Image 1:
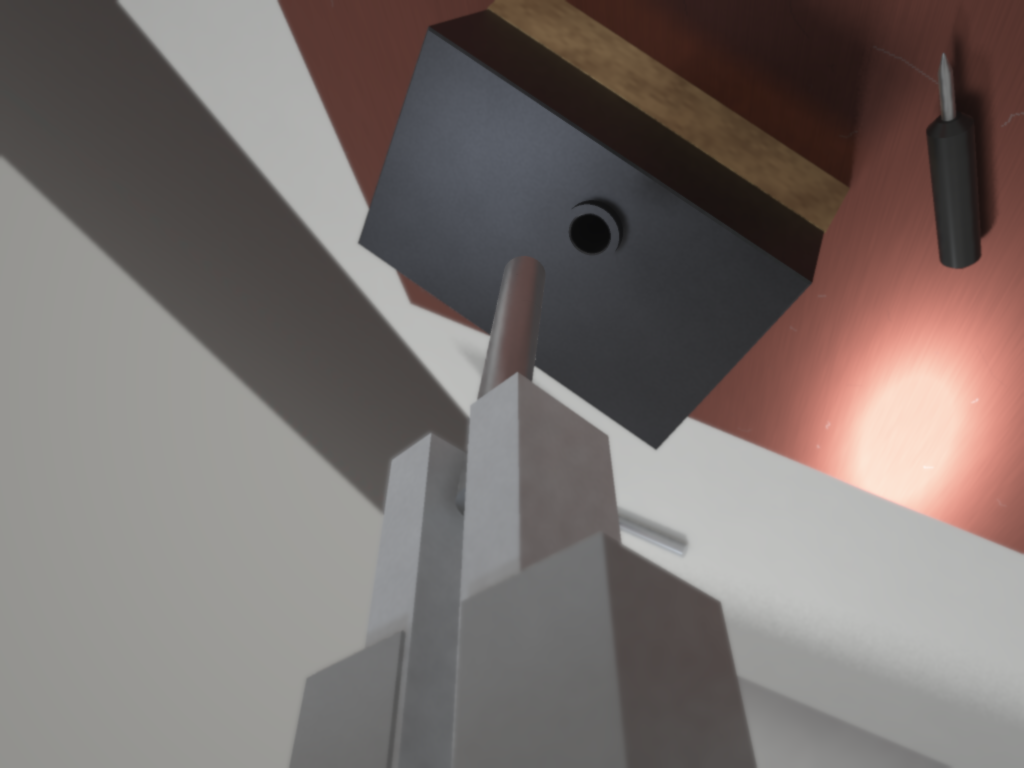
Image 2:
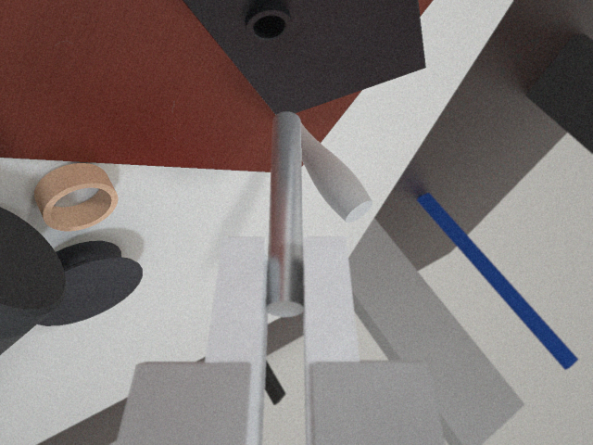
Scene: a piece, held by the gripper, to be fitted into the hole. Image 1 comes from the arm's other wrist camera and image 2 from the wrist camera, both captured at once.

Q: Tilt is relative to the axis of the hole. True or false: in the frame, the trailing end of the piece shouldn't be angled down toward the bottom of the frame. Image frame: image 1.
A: True
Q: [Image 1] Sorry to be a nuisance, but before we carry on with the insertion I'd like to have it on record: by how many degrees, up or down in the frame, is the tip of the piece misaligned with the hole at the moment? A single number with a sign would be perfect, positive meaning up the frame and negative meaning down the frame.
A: +5.5°
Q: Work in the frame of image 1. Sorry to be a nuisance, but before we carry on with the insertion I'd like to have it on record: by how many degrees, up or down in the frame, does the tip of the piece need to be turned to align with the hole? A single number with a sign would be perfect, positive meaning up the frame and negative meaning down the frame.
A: -5.5°
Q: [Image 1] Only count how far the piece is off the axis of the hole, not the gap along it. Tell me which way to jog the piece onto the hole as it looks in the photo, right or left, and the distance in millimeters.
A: Right, 3 millimeters
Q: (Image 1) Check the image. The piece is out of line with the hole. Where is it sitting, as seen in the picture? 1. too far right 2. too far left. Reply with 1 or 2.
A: 2
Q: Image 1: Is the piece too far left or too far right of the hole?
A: left
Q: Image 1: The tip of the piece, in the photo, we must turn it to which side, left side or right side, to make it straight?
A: right
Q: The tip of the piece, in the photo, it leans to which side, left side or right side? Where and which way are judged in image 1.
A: left
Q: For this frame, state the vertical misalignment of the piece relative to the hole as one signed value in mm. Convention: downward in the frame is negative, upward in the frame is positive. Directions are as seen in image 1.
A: +3 mm
